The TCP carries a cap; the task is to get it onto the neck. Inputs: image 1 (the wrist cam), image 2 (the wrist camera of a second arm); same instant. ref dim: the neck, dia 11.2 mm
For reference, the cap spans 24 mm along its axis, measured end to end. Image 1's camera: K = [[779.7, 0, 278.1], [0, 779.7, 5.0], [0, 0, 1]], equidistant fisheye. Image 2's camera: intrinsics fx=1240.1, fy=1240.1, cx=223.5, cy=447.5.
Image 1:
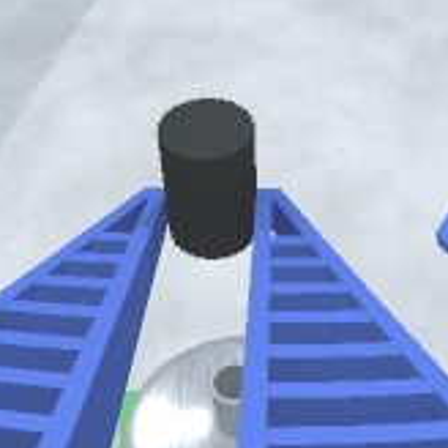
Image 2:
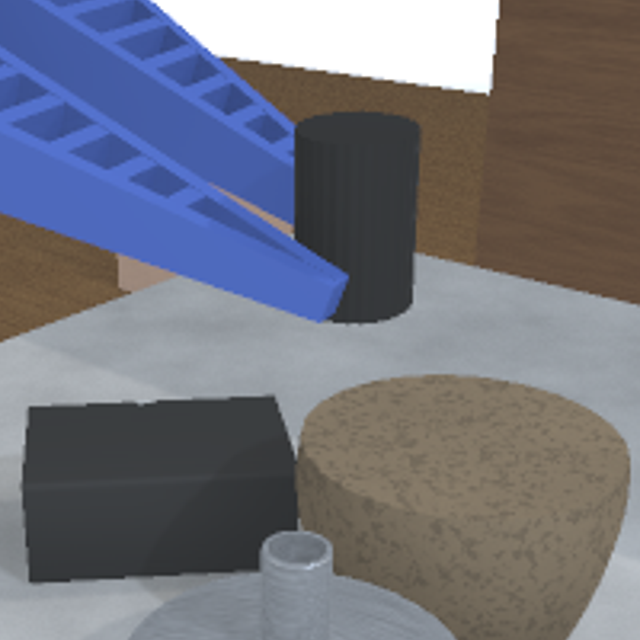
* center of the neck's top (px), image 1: (234, 381)
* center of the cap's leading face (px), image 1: (213, 227)
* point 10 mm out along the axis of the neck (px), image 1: (229, 357)
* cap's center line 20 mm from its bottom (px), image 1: (207, 145)
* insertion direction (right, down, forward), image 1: [0.05, 0.86, 0.51]
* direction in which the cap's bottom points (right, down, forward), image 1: [0.00, 0.86, 0.51]
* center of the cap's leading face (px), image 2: (353, 300)
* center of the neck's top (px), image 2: (297, 548)
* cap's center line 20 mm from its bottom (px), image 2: (356, 157)
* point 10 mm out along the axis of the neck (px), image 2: (299, 491)
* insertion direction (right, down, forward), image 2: [0.00, 0.89, 0.45]
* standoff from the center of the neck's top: 42.0 mm
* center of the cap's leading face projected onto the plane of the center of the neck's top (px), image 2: (341, 560)
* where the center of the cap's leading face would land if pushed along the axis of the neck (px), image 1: (234, 354)
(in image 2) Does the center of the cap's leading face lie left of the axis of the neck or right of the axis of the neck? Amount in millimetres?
right, 6.8 mm
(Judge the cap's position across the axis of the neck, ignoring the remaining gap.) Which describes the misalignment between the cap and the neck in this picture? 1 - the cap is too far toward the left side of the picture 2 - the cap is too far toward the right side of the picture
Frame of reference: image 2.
2
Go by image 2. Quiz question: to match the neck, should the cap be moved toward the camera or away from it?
Away from it
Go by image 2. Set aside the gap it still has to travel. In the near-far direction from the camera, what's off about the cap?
It's too near the camera.
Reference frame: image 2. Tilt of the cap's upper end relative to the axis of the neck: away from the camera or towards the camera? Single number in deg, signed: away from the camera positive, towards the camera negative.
-3
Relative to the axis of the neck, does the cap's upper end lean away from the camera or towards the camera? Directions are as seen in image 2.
towards
